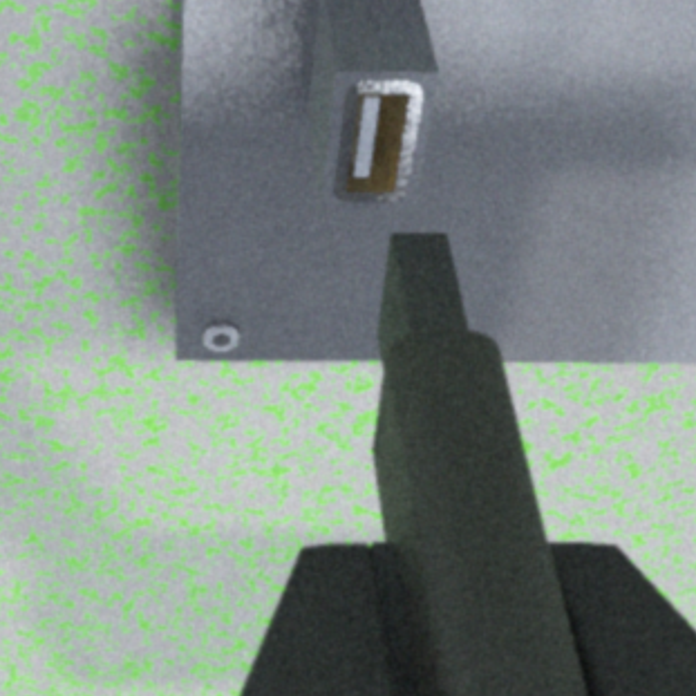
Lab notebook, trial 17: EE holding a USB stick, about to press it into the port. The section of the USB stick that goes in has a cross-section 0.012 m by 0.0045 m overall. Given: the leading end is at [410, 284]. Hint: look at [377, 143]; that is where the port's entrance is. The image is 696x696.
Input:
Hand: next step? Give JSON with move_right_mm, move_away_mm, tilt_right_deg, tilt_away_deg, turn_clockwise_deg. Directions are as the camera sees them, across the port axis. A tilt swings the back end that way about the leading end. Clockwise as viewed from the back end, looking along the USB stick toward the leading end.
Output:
{"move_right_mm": -0.6, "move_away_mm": 2.8, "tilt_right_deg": 0, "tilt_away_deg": 0, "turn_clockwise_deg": 1}
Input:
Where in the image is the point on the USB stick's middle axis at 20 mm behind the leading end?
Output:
[449, 487]
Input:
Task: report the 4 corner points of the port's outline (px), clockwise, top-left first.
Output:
[358, 91], [410, 92], [394, 192], [345, 192]
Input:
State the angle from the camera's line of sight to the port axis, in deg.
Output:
40.2 deg
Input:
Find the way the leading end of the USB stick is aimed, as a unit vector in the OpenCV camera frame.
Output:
[0.00, -0.66, 0.75]
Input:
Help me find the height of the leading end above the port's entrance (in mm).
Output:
21.5 mm
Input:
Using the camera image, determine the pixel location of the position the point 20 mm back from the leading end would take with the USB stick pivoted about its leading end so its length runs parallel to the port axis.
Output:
[449, 487]
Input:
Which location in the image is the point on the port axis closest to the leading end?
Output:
[407, 308]
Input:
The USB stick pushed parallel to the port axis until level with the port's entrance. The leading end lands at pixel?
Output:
[379, 120]
